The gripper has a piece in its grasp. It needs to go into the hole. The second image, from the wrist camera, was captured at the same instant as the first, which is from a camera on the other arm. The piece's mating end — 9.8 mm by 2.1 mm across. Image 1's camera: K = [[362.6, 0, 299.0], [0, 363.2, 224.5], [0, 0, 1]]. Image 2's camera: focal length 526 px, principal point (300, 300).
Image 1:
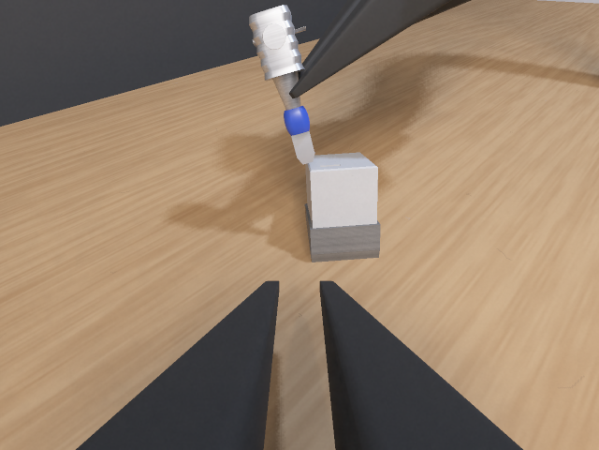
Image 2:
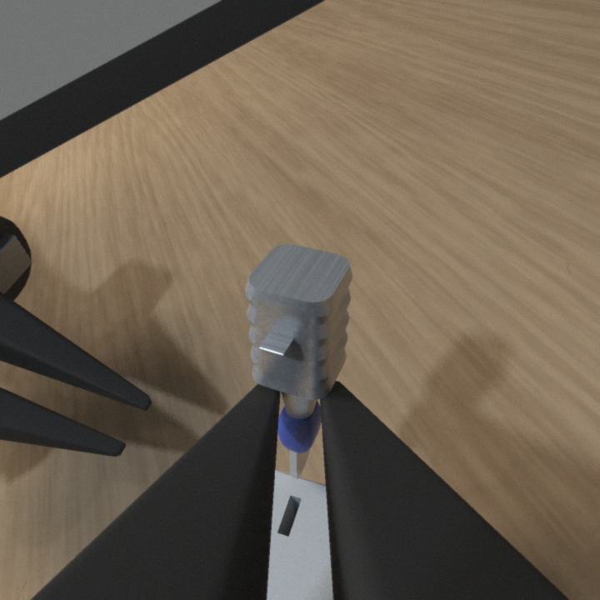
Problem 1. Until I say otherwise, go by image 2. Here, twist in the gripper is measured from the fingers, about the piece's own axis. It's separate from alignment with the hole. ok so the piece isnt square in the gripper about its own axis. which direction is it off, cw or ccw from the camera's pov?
cw
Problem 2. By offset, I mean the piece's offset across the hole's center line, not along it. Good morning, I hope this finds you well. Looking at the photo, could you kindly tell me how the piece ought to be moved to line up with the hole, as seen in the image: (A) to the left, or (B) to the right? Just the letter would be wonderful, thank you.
A
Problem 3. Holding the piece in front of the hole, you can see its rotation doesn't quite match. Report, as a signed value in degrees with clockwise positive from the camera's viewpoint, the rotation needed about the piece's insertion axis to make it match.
-3.2 degrees
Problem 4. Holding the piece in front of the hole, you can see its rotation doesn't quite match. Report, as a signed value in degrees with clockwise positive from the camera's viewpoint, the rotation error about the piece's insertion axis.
+3.2 degrees
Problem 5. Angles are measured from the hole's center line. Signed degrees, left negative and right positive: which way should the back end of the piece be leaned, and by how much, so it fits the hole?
-7.5°
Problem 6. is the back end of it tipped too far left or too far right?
right
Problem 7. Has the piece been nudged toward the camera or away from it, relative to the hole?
Away from it
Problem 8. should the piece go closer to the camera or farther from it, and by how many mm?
closer to the camera, 10.7 mm
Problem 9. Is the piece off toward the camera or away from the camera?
away from the camera
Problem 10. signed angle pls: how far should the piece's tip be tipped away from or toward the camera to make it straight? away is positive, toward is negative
+9.2°
